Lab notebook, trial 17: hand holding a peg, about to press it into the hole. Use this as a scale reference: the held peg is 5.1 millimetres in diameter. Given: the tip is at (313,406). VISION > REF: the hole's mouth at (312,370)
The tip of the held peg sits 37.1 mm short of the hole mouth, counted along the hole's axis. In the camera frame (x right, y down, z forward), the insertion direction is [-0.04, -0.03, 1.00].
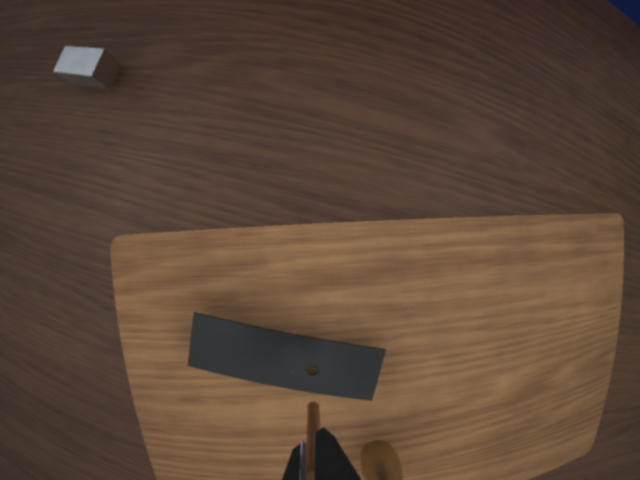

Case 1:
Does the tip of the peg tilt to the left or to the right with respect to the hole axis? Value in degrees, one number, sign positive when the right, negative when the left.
+1

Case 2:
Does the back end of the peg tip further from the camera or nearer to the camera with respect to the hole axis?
Nearer
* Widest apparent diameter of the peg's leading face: 12 px
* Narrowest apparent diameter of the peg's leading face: 10 px
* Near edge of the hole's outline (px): (312,365)
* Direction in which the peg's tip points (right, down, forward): [-0.02, 0.01, 1.00]
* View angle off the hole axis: 24°
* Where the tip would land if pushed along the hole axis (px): (311,372)
